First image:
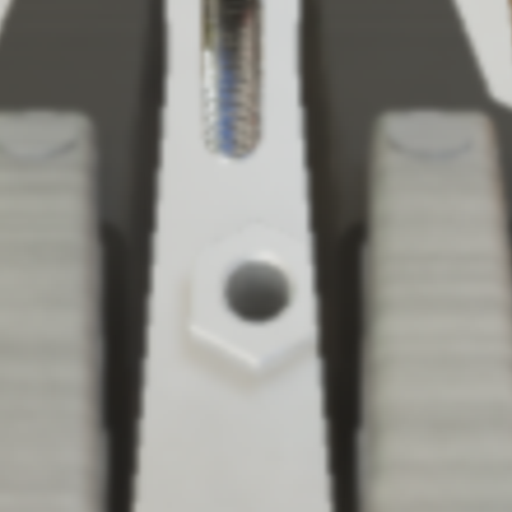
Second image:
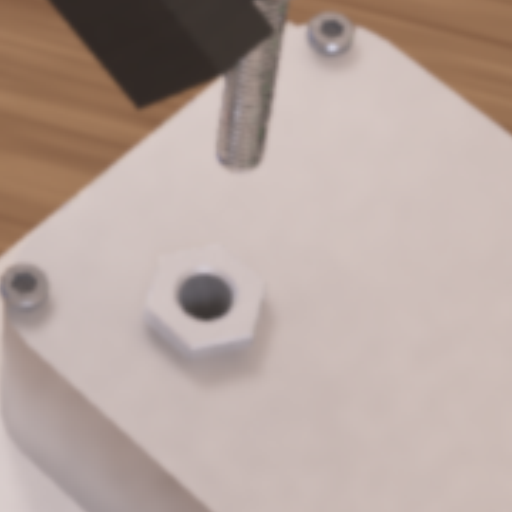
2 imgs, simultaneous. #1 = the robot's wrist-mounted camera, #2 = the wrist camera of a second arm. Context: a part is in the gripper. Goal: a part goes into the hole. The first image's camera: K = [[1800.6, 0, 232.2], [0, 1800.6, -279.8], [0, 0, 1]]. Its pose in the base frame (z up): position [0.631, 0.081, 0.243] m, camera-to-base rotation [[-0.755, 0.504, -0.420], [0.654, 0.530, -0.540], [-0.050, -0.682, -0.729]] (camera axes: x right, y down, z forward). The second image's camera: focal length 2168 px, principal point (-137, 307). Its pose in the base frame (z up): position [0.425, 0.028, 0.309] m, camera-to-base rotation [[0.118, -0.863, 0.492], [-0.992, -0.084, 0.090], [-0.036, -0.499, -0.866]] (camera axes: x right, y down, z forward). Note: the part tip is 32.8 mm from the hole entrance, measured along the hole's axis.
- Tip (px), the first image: (232, 137)
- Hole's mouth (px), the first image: (257, 288)
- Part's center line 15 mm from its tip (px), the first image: (232, 54)
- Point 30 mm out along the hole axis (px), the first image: (245, 151)
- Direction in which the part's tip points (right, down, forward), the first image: [0.00, 0.68, 0.73]
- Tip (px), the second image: (239, 154)
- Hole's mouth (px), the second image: (206, 294)
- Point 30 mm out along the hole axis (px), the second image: (230, 171)
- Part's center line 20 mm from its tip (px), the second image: (253, 61)
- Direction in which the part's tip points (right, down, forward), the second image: [0.07, 0.47, 0.88]
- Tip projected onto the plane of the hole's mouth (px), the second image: (211, 289)
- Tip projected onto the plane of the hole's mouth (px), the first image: (247, 288)
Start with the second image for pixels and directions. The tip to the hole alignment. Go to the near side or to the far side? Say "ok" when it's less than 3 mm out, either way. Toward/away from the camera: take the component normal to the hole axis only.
ok
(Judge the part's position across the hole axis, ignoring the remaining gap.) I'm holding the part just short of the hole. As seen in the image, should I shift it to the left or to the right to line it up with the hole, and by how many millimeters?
To the left, 0.6 mm
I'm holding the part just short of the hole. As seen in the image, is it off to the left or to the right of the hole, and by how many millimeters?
To the right, 0.6 mm
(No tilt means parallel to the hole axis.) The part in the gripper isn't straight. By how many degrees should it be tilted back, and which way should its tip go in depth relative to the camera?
2°, tip toward the camera
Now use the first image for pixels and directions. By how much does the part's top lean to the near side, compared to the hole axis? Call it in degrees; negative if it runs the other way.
0
